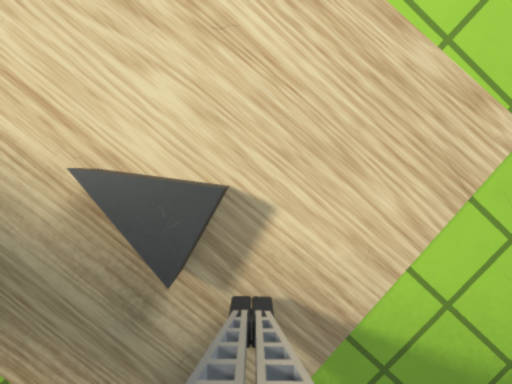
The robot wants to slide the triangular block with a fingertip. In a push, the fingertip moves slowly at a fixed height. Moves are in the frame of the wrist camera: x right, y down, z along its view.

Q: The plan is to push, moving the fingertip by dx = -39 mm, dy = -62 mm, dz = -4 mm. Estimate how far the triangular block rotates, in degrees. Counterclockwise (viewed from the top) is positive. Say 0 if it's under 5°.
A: 28

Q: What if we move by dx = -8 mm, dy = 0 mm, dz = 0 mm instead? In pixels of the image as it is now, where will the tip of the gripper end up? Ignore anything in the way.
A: (235, 308)

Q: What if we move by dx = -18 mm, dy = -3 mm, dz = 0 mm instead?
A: (218, 302)
